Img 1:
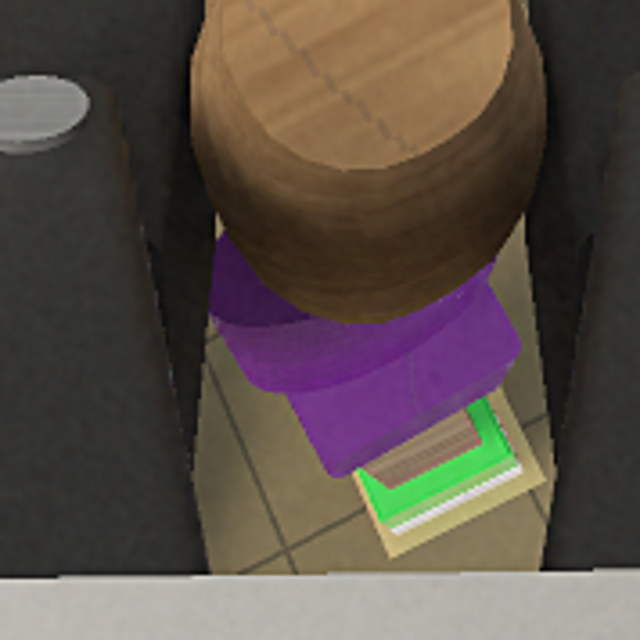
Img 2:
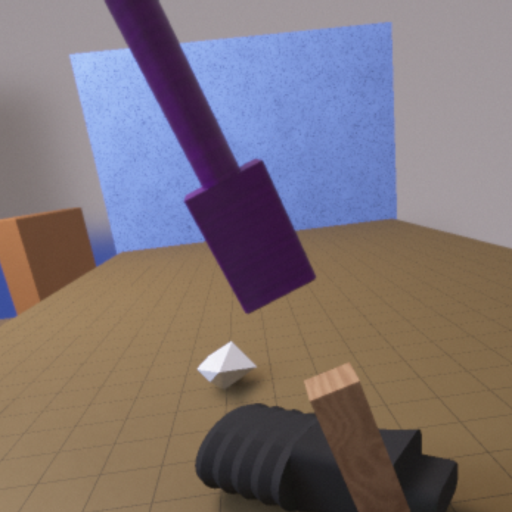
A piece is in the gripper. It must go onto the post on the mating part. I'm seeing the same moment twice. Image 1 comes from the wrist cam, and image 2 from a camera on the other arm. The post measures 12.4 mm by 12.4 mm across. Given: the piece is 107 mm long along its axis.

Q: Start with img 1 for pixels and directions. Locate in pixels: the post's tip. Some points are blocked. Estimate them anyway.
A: x=365, y=358

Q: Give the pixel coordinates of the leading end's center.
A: x=371, y=342

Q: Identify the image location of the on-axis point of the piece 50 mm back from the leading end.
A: x=370, y=255

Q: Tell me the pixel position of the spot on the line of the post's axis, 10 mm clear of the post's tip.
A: x=354, y=344

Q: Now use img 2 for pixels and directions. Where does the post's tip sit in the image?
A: x=330, y=380

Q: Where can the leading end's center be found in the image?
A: x=276, y=287

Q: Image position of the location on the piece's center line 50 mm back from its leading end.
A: x=151, y=39

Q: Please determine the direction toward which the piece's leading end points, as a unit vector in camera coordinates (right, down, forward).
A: [0.42, 0.80, 0.43]

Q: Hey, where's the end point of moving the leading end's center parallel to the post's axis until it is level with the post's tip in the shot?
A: x=319, y=388

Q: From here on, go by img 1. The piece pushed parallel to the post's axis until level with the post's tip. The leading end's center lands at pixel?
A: x=398, y=379

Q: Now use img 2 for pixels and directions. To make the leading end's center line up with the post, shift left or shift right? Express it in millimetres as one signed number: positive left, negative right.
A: -3.1

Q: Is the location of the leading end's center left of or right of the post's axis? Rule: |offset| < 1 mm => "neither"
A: left

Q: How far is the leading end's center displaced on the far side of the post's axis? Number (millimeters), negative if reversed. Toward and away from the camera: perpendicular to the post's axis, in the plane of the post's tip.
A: -2.0

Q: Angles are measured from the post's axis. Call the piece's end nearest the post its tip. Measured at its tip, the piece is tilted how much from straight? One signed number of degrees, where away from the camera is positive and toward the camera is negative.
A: +4.3°

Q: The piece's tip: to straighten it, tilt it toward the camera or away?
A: Toward, by 4.3°.

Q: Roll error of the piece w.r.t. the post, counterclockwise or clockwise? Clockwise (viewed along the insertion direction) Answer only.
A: counterclockwise

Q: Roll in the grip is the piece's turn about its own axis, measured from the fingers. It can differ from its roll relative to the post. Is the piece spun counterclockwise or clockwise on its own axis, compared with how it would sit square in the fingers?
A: counterclockwise

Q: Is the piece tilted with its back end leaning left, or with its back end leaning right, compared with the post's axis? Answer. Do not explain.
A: left

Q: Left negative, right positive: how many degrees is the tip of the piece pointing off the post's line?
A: 3.5°

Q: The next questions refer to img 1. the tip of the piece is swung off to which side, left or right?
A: left
